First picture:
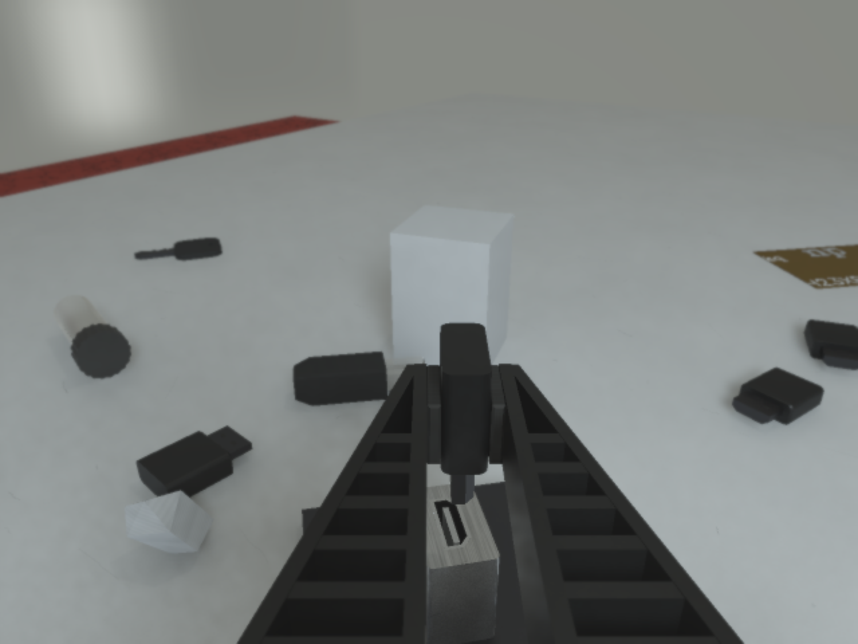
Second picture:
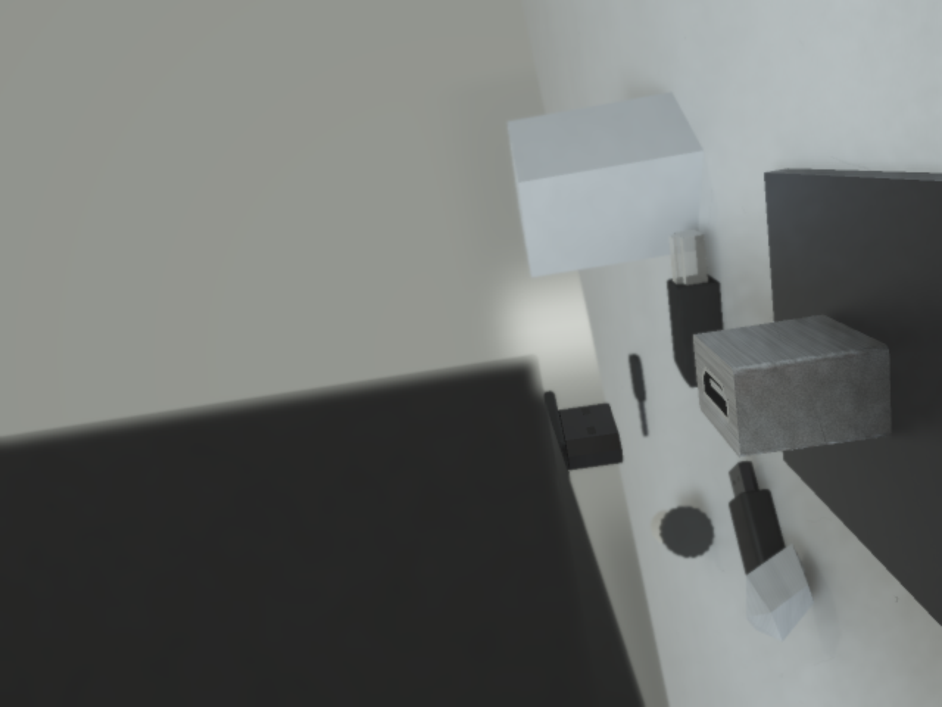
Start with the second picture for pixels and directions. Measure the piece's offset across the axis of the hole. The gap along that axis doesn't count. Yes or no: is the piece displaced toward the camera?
Yes

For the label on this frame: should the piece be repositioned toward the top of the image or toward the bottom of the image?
Top
